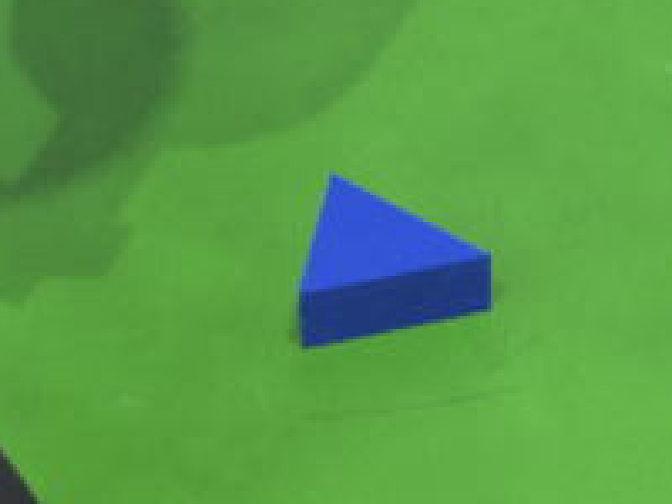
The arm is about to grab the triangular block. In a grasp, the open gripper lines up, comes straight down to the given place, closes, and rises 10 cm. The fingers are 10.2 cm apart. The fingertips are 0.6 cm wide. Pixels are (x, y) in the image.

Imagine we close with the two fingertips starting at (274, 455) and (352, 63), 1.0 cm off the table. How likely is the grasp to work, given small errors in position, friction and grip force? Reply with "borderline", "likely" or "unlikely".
borderline
